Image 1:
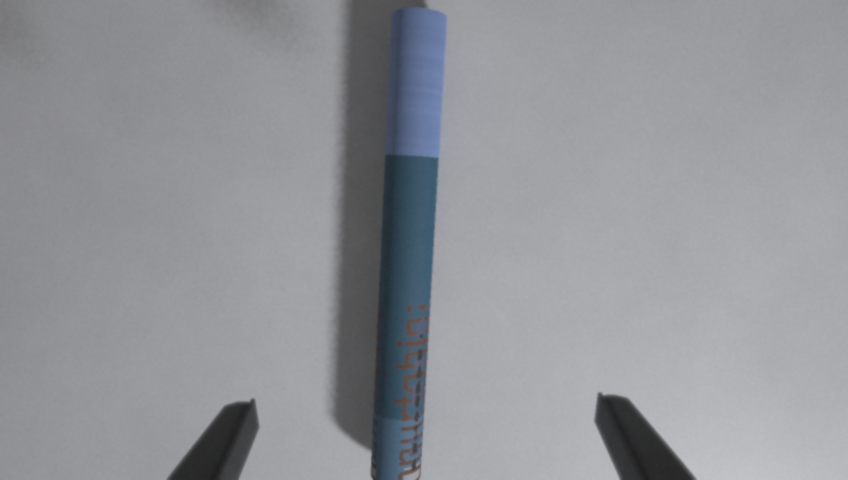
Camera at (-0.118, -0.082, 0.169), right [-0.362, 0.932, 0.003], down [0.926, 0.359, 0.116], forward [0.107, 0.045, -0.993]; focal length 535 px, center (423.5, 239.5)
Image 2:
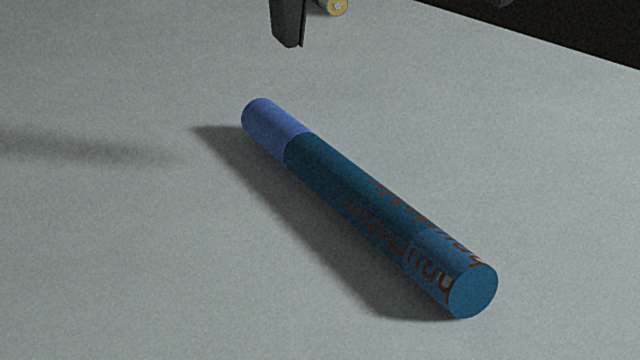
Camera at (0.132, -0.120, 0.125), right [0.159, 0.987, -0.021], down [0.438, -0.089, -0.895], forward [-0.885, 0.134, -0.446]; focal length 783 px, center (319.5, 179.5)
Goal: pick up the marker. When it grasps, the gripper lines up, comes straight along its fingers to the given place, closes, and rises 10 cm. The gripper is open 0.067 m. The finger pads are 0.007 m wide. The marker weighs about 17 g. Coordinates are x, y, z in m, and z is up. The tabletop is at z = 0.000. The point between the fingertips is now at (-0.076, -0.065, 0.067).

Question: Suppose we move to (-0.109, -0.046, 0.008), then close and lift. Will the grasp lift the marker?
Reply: No.

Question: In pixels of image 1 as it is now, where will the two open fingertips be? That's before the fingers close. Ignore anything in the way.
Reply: (412, 252) and (633, 248)

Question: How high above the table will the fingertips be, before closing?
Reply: 0.008 m
